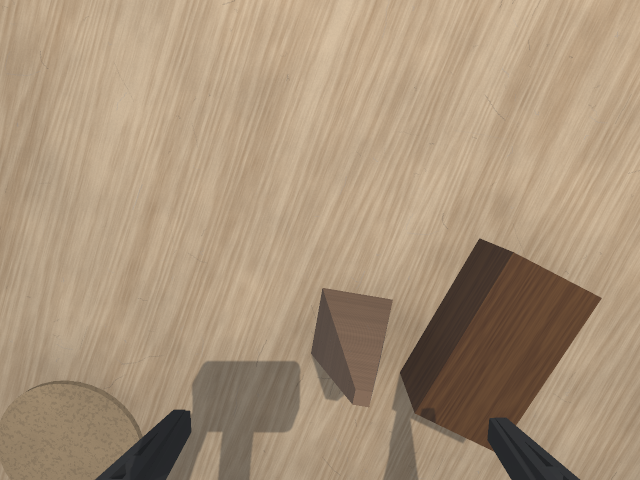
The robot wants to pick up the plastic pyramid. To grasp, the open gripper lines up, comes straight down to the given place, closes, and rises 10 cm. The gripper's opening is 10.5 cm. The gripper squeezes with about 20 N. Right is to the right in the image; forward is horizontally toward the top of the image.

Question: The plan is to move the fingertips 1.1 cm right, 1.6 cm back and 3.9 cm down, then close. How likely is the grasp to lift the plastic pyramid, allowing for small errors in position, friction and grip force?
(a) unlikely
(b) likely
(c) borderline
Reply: c
